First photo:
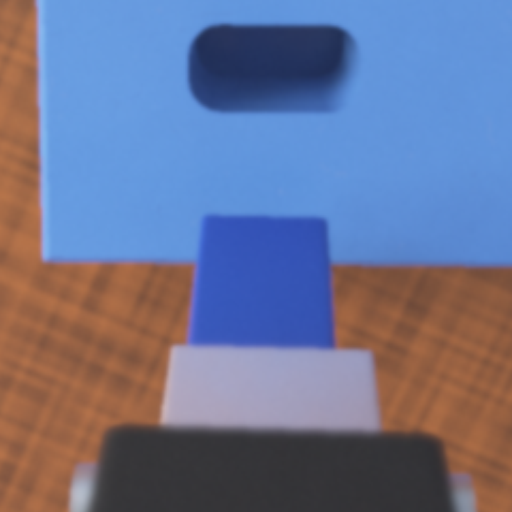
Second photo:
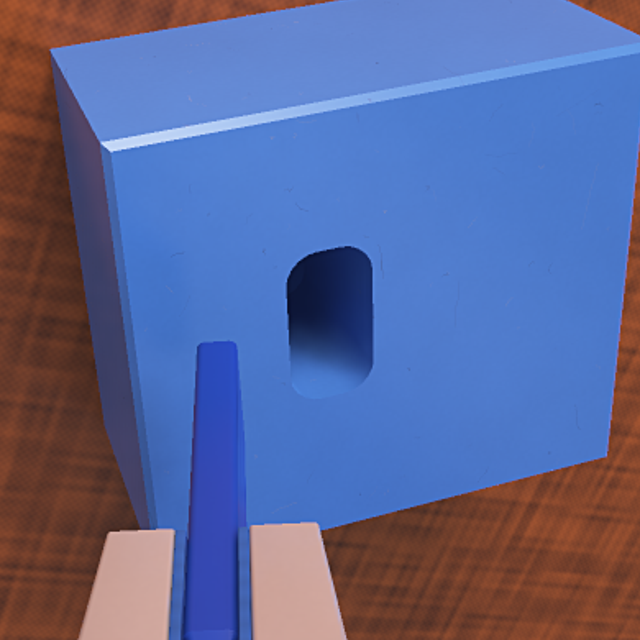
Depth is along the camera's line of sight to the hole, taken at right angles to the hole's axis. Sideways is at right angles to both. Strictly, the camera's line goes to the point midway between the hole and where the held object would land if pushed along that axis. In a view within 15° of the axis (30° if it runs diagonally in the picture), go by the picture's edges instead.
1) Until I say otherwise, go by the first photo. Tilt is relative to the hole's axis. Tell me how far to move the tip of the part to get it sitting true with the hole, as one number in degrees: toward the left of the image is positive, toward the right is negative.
2°
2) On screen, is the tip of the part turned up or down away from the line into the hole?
up
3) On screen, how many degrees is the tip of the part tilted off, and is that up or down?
17°, up
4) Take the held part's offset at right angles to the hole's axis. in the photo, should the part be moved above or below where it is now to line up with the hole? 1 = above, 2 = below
1
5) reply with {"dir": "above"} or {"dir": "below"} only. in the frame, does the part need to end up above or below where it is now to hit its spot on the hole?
{"dir": "above"}
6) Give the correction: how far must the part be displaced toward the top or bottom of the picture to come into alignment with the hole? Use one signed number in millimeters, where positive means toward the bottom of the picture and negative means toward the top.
-19.0 mm
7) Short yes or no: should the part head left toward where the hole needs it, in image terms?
No
